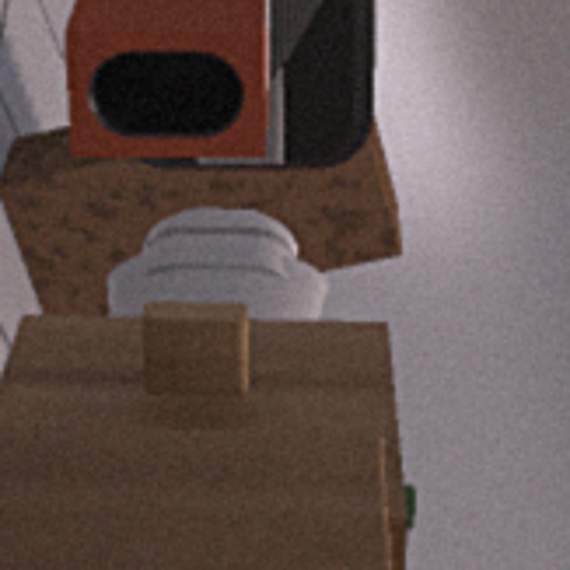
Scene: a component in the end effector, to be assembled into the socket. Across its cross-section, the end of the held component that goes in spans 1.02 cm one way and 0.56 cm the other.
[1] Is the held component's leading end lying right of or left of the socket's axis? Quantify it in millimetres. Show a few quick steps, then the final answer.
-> Tip at x=222, y=235, socket at x=166, y=95
Gap along the axis ≈ 12.8 mm
Pushed straight in, it lands at x=229, y=156
Its miss has a component of 71.3 px right
Scale that way ≈ 13.53 px/mm
Offset = 71.3 / 13.53 = 5.3 mm
Final answer: Right, 5.3 mm
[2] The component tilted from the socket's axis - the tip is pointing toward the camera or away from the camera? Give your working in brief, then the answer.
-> If it were straight, the component would be seen about 27° from end-on
It's seen about 24° from end-on
Its back end leans 27 - 24 = 3° toward the camera, so its tip points away from the camera
Final answer: Away
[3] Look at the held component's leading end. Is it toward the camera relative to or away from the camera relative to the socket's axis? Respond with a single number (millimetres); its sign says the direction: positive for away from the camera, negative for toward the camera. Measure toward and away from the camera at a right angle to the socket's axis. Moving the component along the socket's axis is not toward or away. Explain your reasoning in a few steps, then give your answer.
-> Tip at x=222, y=235, socket at x=166, y=95
Gap along the axis ≈ 12.8 mm
Pushed straight in, it lands at x=229, y=156
Its miss has a component of 52.3 px away from the camera
Scale that way ≈ 12.38 px/mm
Offset = 52.3 / 12.38 = 4.2 mm
Final answer: 4.2
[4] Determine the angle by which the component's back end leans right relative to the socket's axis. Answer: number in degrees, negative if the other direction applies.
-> -1
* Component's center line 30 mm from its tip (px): x=195, y=474
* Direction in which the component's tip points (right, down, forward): [0.04, -0.31, 0.95]
